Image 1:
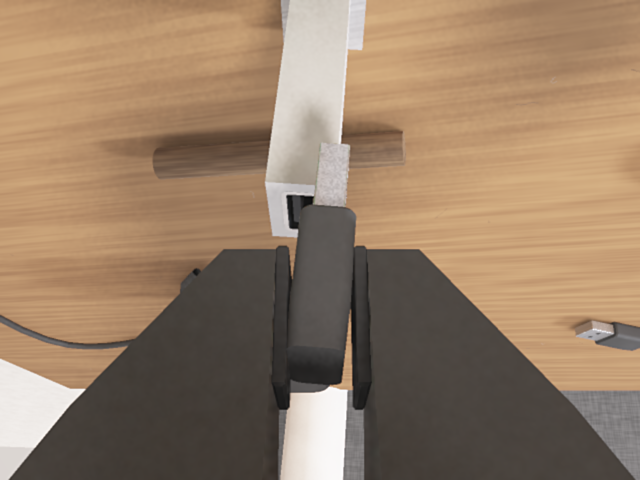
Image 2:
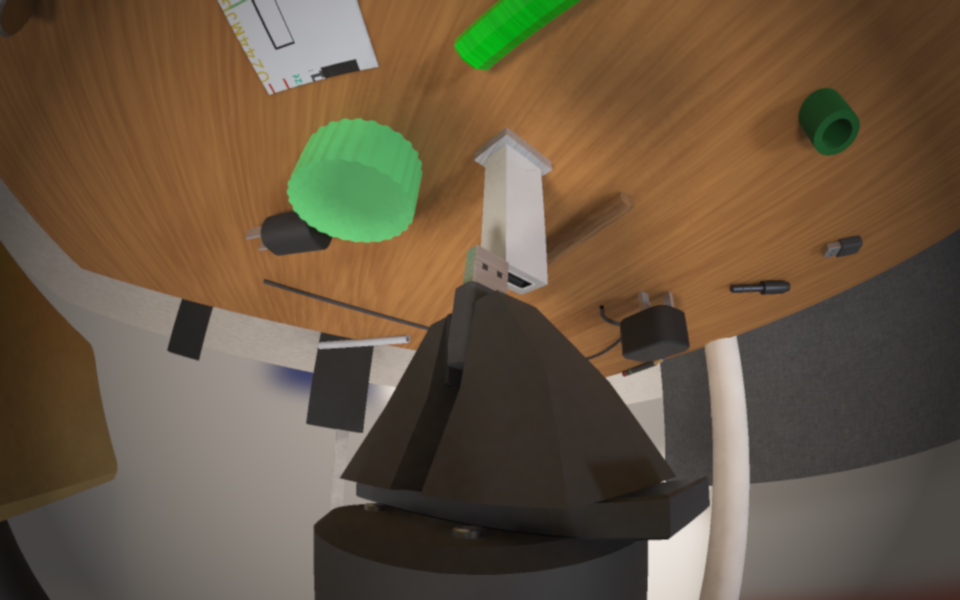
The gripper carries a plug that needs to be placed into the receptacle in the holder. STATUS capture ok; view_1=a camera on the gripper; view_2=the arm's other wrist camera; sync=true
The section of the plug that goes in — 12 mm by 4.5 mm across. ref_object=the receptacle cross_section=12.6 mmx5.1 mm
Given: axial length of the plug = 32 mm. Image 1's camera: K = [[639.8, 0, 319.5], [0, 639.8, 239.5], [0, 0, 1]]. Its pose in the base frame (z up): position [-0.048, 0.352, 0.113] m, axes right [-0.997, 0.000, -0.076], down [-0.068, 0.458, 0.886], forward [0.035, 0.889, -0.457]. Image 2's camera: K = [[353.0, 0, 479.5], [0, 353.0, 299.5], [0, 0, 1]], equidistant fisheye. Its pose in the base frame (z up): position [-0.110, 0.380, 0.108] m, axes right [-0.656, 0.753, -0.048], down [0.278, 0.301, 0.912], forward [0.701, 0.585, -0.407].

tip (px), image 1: [334, 166]
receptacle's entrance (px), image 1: [301, 213]
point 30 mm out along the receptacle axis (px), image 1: [284, 378]
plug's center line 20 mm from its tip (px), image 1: [323, 281]
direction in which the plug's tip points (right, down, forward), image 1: [0.09, -0.86, 0.50]
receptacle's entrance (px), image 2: [514, 280]
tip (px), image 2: [488, 256]
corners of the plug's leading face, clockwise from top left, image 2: [466, 249], [477, 243], [509, 262], [498, 267]
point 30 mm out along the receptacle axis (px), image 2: [513, 373]
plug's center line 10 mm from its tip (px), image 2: [485, 287]
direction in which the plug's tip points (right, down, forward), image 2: [0.09, -0.90, 0.43]
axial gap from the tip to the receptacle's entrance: 0 mm
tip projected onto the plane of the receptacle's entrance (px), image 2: [488, 254]
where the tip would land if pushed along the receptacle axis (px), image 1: [334, 164]
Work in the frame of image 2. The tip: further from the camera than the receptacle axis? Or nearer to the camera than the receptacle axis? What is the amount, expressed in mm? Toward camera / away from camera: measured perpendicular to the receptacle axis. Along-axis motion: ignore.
15 mm nearer
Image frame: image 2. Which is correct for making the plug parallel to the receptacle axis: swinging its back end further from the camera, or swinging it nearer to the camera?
further
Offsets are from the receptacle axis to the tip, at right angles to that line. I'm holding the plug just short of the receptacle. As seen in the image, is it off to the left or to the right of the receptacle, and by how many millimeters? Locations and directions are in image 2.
To the left, 8 mm
